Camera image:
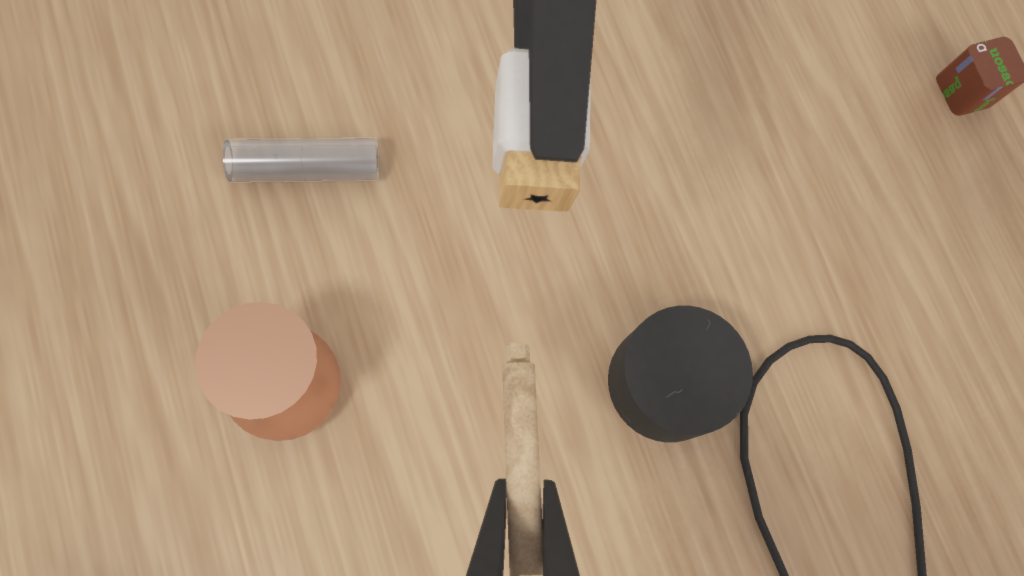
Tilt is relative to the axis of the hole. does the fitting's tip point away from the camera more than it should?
yes

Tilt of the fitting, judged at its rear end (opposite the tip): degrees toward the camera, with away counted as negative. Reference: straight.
7°

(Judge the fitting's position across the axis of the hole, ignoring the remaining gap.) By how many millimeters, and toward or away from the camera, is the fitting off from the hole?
24.6 mm away from the camera.

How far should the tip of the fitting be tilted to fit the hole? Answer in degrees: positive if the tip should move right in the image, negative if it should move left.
+4°

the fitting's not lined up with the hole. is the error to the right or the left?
to the left
